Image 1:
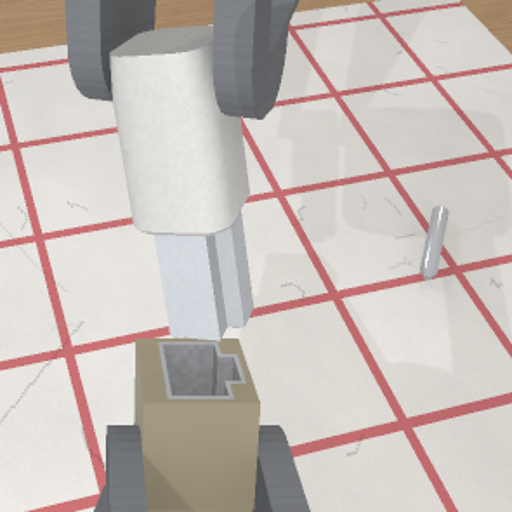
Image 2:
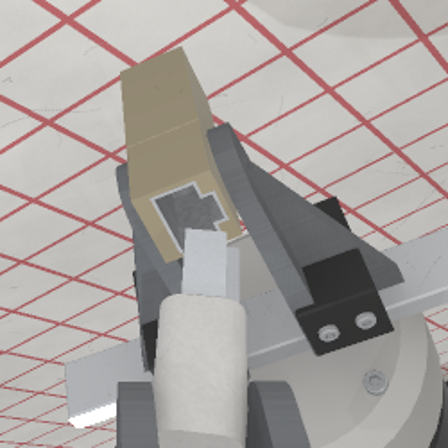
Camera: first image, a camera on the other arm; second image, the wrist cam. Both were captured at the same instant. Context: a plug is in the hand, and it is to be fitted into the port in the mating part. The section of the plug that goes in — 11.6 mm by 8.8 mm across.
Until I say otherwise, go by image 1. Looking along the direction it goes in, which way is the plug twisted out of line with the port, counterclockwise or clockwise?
It's twisted 25° clockwise out of line.
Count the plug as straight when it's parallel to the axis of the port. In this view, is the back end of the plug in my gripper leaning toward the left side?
Yes
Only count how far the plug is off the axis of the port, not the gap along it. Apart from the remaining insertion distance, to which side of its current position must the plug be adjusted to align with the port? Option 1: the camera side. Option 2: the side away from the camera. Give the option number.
2
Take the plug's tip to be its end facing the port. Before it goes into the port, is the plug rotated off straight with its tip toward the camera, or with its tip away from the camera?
It's rotated with its tip away from the camera.
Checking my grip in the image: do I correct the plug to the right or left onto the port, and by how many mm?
Left, 2 mm
